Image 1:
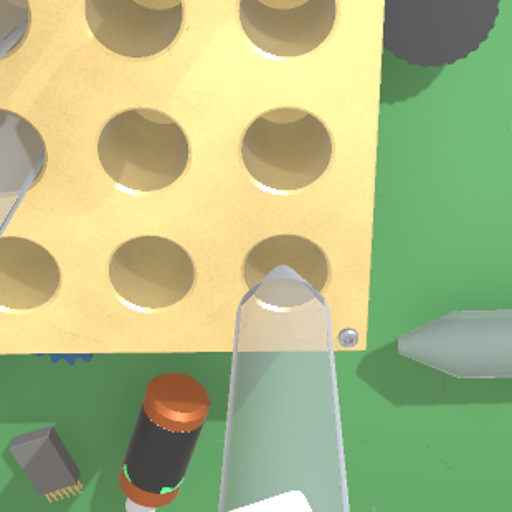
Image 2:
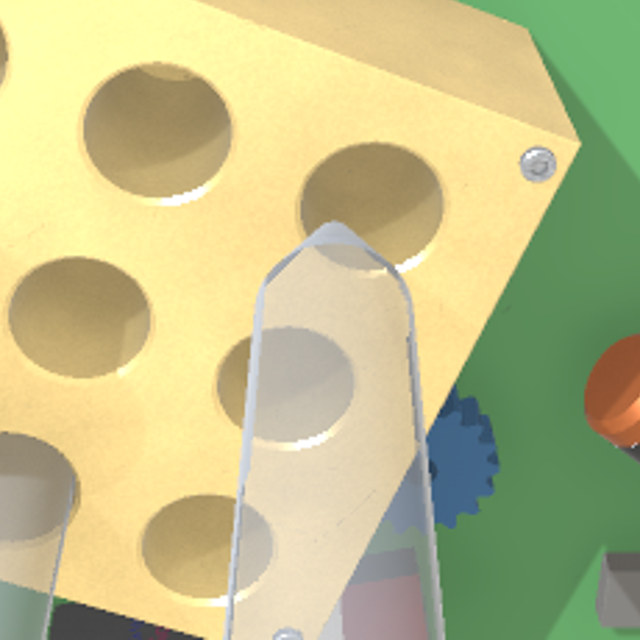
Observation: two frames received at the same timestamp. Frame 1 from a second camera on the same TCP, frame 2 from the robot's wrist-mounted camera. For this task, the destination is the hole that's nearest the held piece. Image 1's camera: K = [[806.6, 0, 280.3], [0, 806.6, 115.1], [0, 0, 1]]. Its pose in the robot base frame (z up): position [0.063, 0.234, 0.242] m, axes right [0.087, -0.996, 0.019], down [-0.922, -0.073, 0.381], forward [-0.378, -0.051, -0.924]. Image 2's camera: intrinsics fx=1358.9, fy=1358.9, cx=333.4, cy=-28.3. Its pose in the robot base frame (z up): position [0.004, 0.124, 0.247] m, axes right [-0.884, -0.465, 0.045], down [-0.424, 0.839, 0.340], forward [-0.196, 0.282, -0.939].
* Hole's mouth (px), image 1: [285, 273]
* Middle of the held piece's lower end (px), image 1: [282, 274]
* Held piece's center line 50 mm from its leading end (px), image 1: [283, 402]
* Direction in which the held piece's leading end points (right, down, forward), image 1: [0.00, -0.34, 0.94]
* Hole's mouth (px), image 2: [372, 211]
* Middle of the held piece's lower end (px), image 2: [333, 237]
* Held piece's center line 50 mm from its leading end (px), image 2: [333, 452]
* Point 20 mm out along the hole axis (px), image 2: [382, 278]
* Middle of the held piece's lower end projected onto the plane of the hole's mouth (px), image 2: [330, 203]
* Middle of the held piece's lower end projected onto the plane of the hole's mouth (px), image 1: [282, 252]

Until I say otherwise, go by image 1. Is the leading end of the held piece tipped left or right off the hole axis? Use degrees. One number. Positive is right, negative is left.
1

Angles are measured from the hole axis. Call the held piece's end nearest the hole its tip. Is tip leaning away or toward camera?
away

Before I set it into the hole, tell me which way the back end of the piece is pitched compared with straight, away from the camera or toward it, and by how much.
Toward the camera by 2°

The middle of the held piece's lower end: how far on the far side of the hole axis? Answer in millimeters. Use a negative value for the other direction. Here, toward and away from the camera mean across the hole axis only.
-7.0
